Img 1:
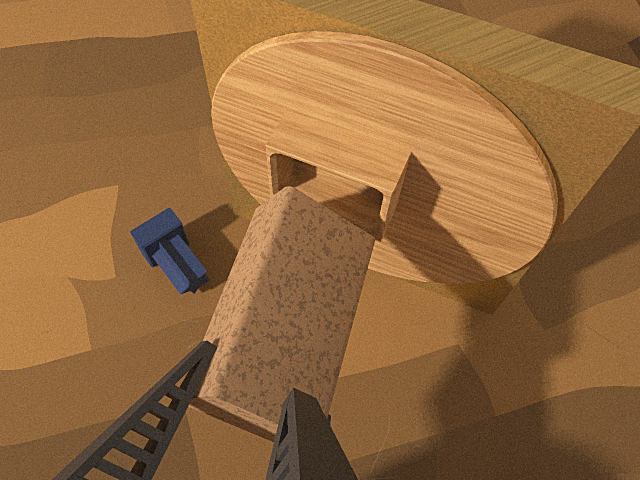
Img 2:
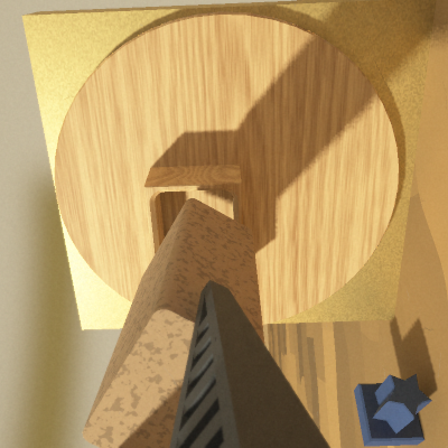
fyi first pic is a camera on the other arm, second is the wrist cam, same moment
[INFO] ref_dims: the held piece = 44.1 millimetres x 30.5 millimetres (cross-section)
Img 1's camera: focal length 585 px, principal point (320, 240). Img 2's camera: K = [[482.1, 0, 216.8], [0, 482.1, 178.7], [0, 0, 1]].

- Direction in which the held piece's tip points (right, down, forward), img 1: [0.27, -0.83, 0.48]
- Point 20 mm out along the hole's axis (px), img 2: (194, 267)
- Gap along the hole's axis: 14.3 mm

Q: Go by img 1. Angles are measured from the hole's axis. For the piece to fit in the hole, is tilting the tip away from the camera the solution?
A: No

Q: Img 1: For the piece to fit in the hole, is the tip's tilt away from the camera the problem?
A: Yes
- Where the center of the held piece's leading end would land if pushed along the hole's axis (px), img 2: (197, 239)

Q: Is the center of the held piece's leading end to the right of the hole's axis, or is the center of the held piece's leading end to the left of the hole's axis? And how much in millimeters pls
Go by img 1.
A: Right, 1.1 mm
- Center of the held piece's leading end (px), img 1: (314, 224)
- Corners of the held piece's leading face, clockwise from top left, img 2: (189, 195), (255, 231), (202, 314), (138, 282)

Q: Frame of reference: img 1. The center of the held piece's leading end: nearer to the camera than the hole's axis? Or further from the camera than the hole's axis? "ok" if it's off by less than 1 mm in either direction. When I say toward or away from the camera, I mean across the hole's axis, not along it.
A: ok

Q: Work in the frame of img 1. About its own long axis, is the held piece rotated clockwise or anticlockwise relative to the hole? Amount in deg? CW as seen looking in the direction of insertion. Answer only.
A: Clockwise, 32°

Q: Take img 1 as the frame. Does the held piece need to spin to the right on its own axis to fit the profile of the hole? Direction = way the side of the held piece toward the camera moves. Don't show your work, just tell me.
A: No
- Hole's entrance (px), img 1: (326, 196)
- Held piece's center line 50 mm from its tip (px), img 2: (184, 326)
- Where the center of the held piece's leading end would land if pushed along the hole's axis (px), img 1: (328, 198)
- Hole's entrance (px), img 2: (196, 241)
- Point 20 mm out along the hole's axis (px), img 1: (306, 234)
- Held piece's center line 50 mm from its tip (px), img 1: (277, 335)
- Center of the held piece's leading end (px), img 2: (196, 257)
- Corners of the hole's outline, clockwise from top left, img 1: (273, 153), (383, 194), (374, 235), (277, 198)

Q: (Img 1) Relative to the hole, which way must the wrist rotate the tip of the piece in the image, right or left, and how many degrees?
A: Right, 7 degrees

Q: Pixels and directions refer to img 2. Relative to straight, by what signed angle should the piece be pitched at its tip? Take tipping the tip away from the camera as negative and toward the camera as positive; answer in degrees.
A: +7°

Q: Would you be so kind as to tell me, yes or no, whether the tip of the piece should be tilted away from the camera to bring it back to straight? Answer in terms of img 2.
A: No
